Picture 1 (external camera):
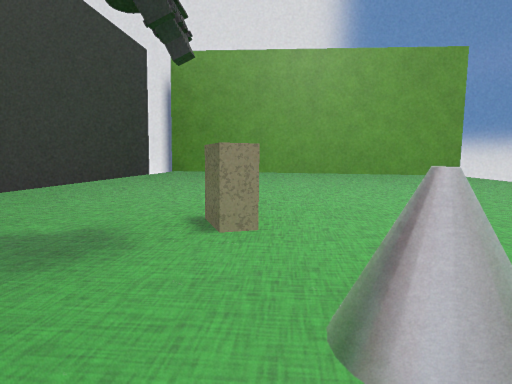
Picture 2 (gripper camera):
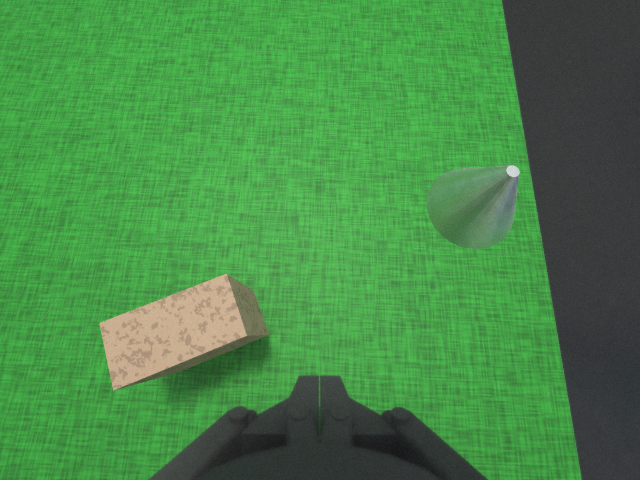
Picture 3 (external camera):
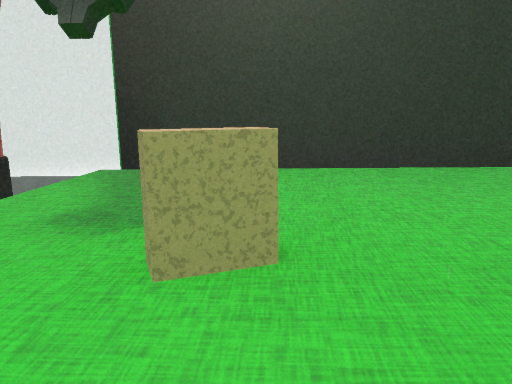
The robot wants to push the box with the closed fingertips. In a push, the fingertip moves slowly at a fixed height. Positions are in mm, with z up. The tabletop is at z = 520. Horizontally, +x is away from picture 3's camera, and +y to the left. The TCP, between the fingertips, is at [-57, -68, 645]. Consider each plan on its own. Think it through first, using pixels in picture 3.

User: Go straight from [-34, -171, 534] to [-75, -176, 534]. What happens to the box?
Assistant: Center of mass: [208, 197]
Path: [264, 216] to [274, 234]
Looking along the push, its line passes 36 mm left of the center of mass.
Pushing on the left turns it clockwise.
Answer: It slides, and turns clockwise by about 30° (seen from above).

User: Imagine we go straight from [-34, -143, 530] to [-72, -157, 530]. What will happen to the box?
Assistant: Center of mass: [208, 197]
Path: [222, 222] to [241, 239]
Looking along the push, its line passes 18 mm left of the center of mass.
Pushing on the left turns it clockwise.
Answer: It slides, and turns clockwise by about 30° (seen from above).

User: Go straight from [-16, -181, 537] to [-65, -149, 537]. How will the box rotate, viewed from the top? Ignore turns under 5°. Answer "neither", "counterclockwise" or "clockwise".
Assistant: Center of mass: [208, 197]
Path: [278, 205] to [228, 225]
The line of the push goes through the center of mass.
The fingertip meets that side 53° from head-on, so it slides along it, and the force ends up left of the center of mass.
That turns it clockwise.
Answer: clockwise
